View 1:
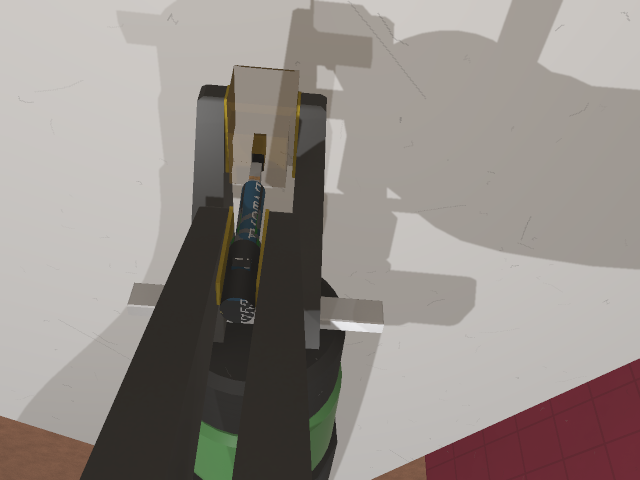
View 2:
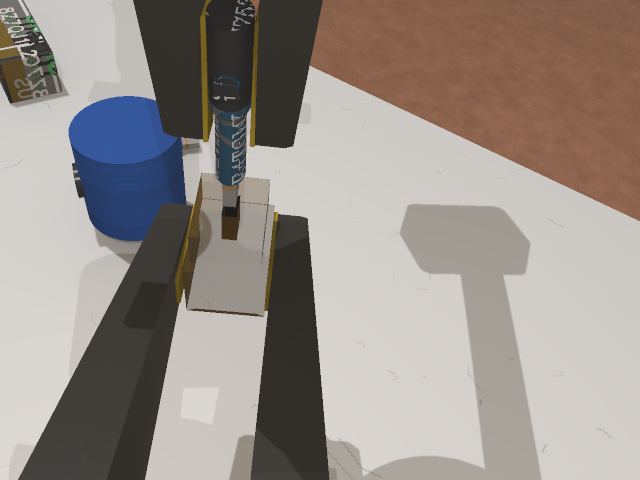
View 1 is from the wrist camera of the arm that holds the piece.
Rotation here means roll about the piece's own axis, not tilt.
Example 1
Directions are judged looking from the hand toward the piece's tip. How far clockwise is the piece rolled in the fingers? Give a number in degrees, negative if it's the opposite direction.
0.0

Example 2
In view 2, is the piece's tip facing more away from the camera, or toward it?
Away

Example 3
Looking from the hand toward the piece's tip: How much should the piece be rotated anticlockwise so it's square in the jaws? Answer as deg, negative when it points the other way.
0.0
